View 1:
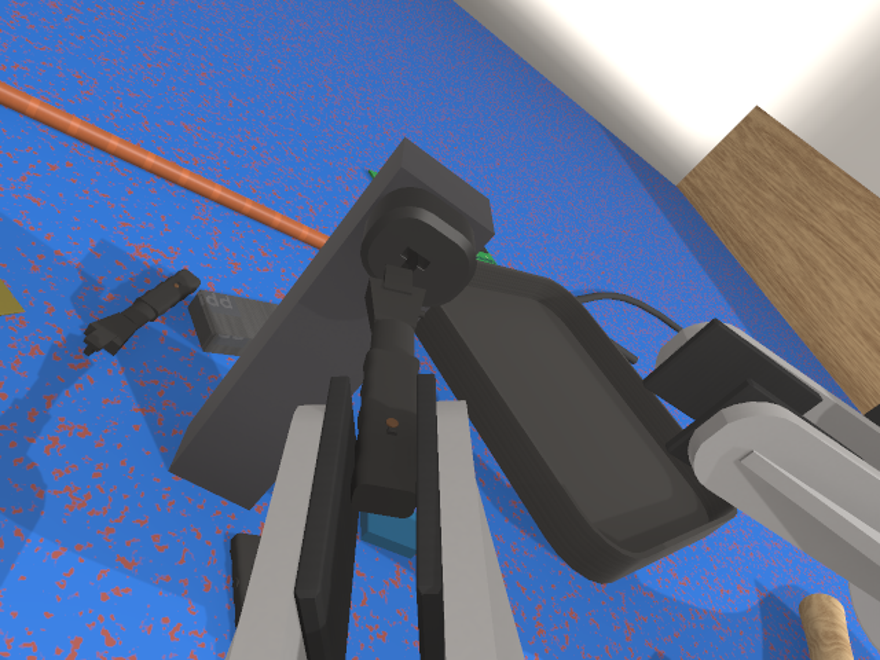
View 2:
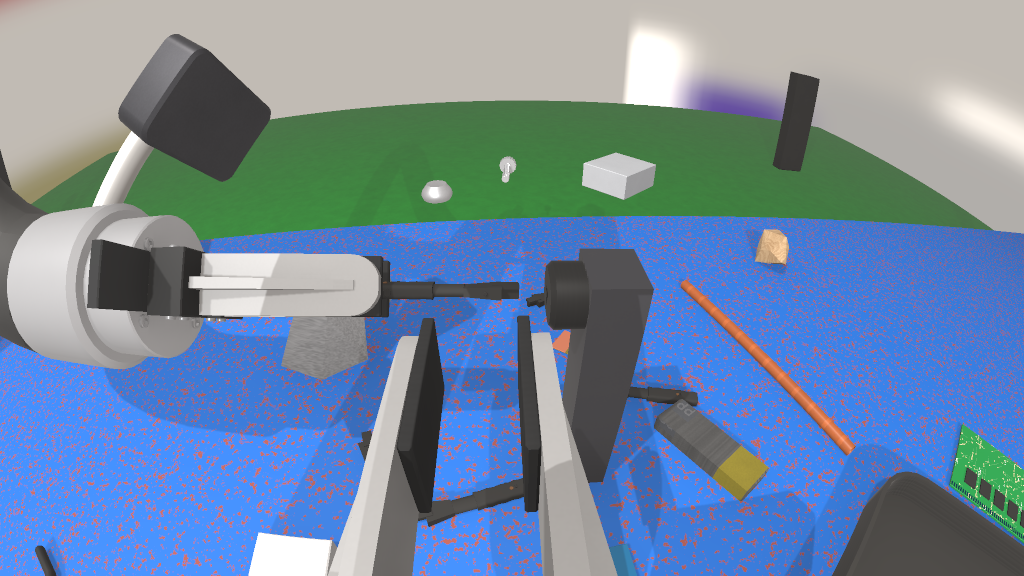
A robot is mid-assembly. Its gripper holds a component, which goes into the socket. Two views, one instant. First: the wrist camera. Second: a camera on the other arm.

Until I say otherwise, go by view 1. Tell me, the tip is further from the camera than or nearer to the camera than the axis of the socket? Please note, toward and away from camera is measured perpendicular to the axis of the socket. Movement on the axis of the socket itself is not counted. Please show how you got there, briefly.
View 1: tip at [396, 278], socket at [410, 264]
View 2: tip at [518, 290], socket at [546, 296]
Let g be the gap along the axis, d the offset away from view 1's camera, and s the offset to the right in view 1
s ≈ -2.6 mm
In view 1 it looks 2.6 mm out along the axis: 0.47 g + 0.88 d + 0.02 s = 2.6
In view 2 it looks 9.1 mm out along the axis: 0.99 g + 0.01 d - 0.11 s = 9.1
Solving: g = 8.9 mm, d = -1.8 mm
So: nearer
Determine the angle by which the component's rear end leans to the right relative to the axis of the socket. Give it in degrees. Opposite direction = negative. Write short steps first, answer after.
Tip at [396, 278]
50 mm back along its center line: [386, 468]
If it were straight, that would be at [377, 470]
The difference has a component of 8.4 px to the right
At about 7.99 px/mm, that's 8.4 / 7.99 = 1.1 mm
Its rear end leans asin(1.1 / 50) = 1° that way, so its tip points to the left
So: 1
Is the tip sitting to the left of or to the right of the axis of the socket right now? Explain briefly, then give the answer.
Tip at [396, 278], socket at [410, 264]
Gap along the axis ≈ 8.9 mm
Pushed straight in, it lands at [398, 256]
Its miss has a component of 13.0 px to the left
Scale that way ≈ 5.1 px/mm
Offset = 13.0 / 5.1 = 2.5 mm
So: left
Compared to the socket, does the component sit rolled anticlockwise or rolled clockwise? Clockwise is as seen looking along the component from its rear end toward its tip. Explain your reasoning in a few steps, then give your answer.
Across its tip, its midline runs from [383, 275] to [409, 280]
Matched to the socket, that would run from [385, 270] to [407, 285]
So it's rolled about 22° anticlockwise
So: anticlockwise
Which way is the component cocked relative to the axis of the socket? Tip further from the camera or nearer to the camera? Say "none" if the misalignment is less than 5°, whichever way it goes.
none
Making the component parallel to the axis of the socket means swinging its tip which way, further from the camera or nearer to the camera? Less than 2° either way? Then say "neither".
neither
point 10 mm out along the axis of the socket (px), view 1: [409, 290]
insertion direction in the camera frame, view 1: [-0.01, -0.54, 0.84]
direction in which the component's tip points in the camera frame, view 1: [-0.03, -0.54, 0.84]
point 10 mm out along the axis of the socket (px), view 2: [515, 296]
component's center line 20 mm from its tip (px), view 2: [457, 290]
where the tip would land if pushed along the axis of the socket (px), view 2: [546, 290]
